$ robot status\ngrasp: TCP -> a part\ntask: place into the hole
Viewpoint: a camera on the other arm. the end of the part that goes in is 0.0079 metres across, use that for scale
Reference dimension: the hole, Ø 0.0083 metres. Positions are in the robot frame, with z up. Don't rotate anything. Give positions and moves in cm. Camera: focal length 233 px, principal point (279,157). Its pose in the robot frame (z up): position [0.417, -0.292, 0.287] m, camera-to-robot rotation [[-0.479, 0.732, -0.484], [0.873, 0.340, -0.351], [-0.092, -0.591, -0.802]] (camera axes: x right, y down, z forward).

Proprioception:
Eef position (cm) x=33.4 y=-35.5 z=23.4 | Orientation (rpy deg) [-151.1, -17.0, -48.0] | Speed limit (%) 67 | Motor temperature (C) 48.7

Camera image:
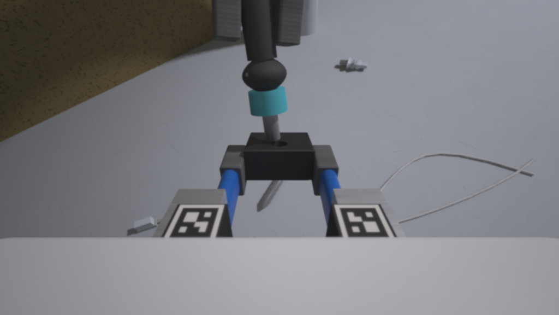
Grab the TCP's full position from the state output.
x=33.4 y=-35.5 z=23.4

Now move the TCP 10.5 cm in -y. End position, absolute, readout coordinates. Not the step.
x=33.4 y=-46.0 z=23.4
